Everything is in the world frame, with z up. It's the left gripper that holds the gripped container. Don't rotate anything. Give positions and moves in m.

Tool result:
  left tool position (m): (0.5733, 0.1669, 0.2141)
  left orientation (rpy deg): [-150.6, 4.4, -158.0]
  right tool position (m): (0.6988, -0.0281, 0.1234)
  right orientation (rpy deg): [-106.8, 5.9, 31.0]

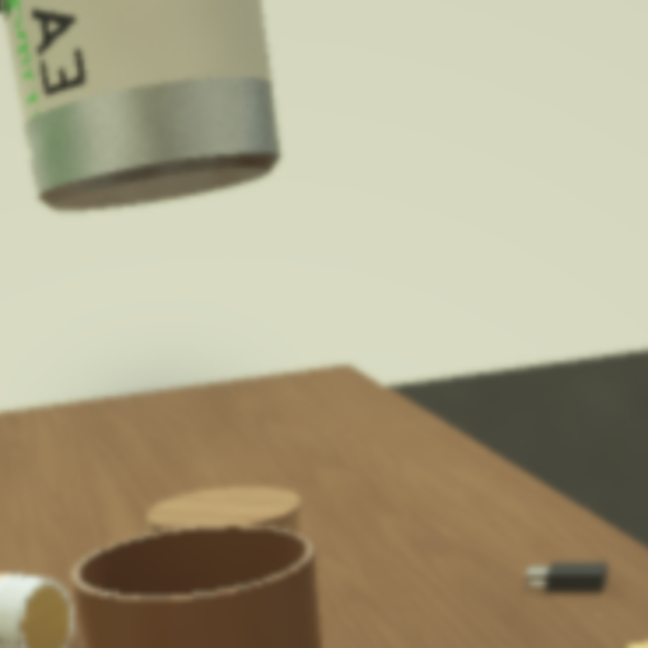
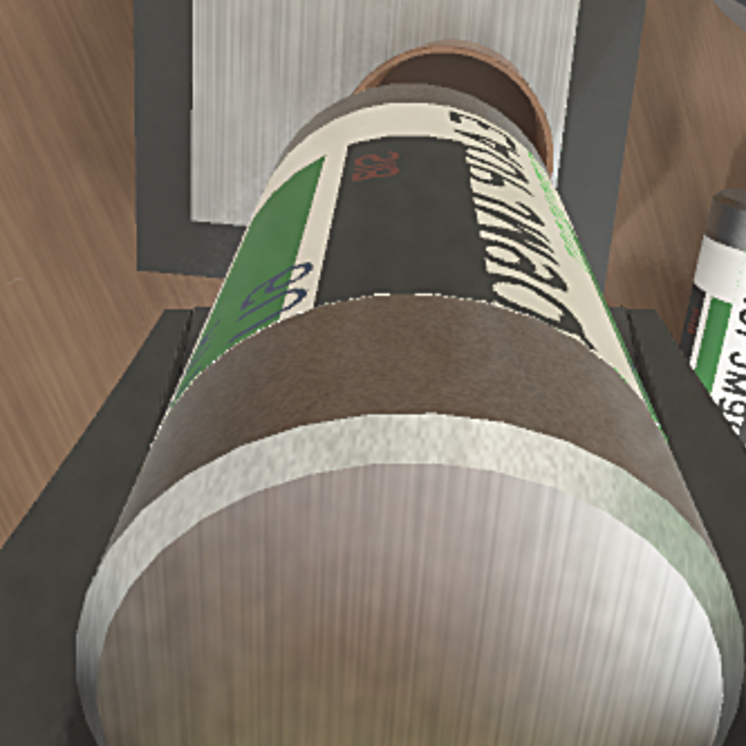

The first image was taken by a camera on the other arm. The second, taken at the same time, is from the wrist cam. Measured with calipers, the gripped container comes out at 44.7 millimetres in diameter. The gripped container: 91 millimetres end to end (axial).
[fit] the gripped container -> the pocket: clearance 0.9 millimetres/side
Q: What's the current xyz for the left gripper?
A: (0.5733, 0.1669, 0.2141)
